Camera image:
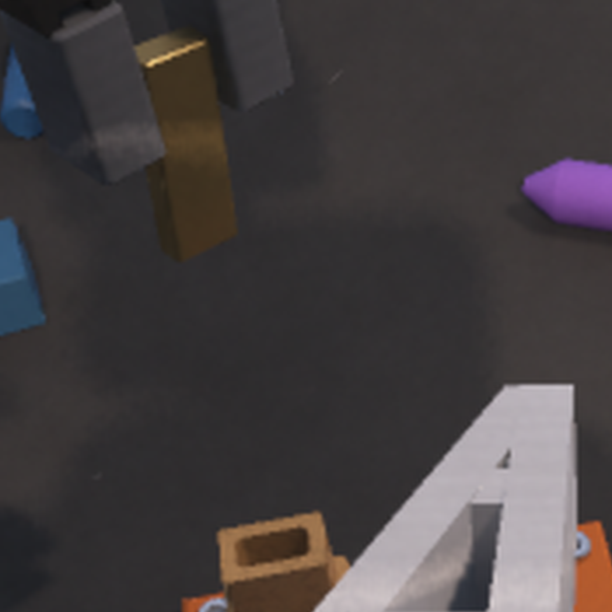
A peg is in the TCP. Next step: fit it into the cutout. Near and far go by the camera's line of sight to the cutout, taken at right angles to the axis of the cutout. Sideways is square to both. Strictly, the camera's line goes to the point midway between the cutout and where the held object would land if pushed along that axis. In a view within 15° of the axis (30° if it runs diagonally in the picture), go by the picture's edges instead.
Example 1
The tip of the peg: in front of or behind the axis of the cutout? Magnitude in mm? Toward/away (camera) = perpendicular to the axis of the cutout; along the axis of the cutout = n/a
Behind, 15 mm
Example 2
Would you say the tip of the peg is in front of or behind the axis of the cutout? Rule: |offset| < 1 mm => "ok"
Behind
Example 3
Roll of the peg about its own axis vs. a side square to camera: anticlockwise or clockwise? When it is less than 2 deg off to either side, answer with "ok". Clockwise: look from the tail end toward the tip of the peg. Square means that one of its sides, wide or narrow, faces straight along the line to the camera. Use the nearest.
Anticlockwise
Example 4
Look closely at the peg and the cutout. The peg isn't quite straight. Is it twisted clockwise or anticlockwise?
anticlockwise
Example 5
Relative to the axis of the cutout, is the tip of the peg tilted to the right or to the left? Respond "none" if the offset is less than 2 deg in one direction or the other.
Left
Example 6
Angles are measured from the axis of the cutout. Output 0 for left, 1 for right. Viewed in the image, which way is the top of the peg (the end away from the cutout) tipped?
1
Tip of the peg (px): (199, 241)
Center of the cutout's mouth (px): (272, 547)
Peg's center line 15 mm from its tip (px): (181, 131)
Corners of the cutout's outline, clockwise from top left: (234, 539), (307, 525), (311, 555), (236, 569)
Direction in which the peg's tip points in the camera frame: [-0.06, 0.69, 0.72]
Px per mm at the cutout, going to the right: 7.6
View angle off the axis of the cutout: 40 deg
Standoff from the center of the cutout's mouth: 40 mm
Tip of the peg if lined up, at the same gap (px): (201, 326)
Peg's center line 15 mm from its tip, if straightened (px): (167, 137)
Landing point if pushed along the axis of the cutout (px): (267, 464)
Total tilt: 7 deg
